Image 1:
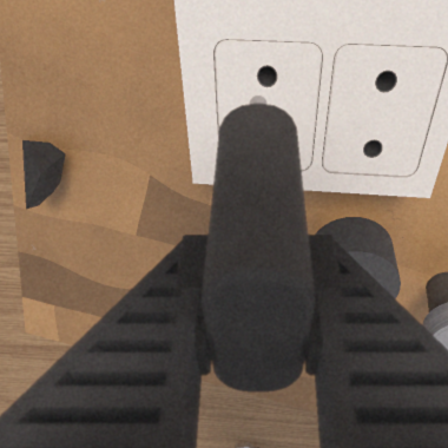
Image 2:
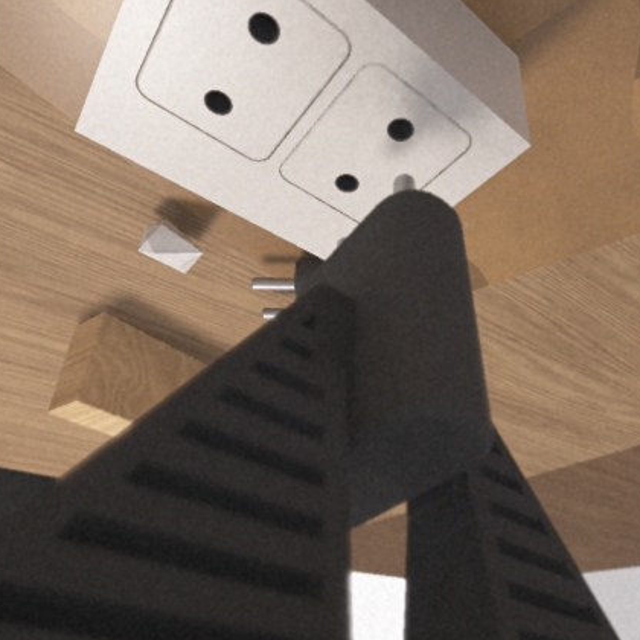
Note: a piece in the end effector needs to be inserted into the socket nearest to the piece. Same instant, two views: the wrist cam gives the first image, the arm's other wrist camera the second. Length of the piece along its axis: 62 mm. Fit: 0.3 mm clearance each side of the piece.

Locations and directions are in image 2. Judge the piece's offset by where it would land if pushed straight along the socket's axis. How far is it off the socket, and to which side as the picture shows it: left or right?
0.9 mm to the right
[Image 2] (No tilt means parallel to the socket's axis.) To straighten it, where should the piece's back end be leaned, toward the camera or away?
It should be leaned away from the camera.
